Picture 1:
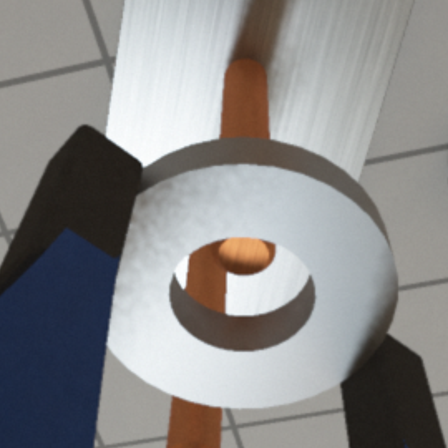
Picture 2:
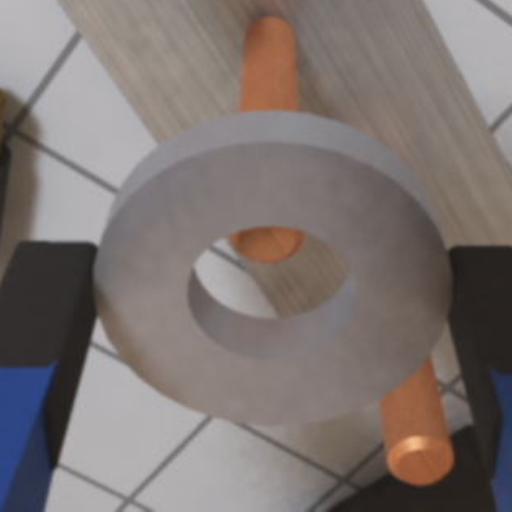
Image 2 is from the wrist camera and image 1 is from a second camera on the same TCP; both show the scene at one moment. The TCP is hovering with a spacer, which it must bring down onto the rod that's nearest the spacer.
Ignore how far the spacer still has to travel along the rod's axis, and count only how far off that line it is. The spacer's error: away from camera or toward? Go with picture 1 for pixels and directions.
Toward the camera.
